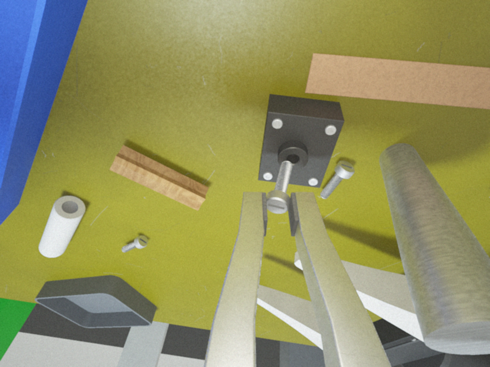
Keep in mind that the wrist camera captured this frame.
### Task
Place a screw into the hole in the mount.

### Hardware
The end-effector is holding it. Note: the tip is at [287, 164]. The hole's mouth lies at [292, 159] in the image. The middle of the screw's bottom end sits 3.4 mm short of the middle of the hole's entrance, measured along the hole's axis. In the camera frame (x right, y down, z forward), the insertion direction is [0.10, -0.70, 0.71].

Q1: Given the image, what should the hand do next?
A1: Swing the screw's back end 10 degrees to the right, pivoting on its tip. Shift the screw 3 mm to the right and 1 mm toward the viewer. Then push it straight in.
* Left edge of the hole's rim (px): [286, 160]
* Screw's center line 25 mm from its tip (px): [277, 200]
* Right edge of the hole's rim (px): [299, 159]
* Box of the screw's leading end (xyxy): [281, 160, 292, 168]
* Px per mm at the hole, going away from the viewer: 1.5
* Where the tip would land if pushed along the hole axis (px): [287, 160]
